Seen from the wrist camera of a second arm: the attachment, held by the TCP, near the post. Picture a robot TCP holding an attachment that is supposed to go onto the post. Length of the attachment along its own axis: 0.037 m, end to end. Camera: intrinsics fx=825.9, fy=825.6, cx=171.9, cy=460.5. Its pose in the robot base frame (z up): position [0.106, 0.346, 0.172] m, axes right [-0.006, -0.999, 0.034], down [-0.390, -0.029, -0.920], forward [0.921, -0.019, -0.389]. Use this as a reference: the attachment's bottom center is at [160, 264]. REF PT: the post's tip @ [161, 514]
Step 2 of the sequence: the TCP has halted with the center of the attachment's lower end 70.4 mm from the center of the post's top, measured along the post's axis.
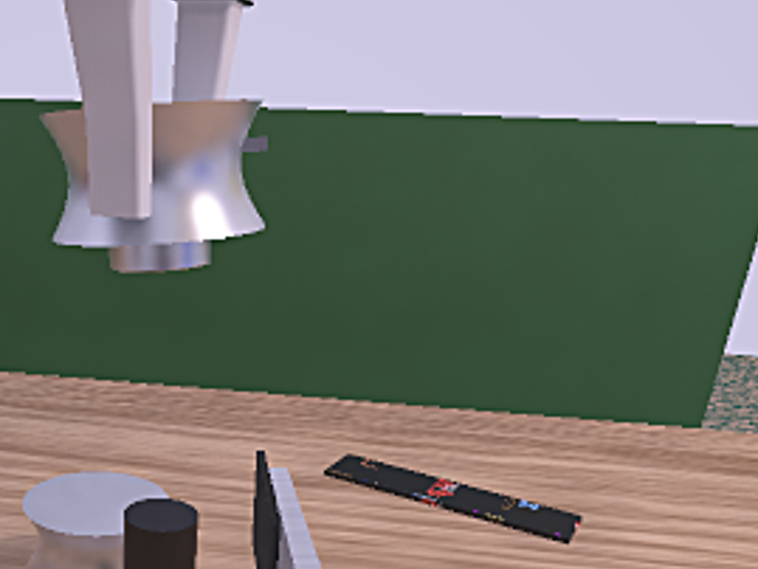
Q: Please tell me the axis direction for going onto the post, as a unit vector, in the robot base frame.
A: [0.00, 0.00, -1.00]
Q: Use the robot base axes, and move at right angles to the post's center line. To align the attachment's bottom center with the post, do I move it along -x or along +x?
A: -x
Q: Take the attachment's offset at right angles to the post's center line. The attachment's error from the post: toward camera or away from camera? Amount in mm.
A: Away from camera, 4.8 mm.
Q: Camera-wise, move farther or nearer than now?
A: Nearer
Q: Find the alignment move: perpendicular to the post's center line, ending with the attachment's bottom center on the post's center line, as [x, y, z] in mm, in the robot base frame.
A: [-4.8, -2.2, 0.0]
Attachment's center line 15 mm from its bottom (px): [156, 204]
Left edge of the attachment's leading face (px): [110, 267]
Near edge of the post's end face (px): [160, 531]
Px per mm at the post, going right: 3.5
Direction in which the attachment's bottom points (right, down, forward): [0.06, 0.93, 0.36]
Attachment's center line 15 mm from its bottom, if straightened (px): [162, 204]
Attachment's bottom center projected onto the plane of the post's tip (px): [153, 506]
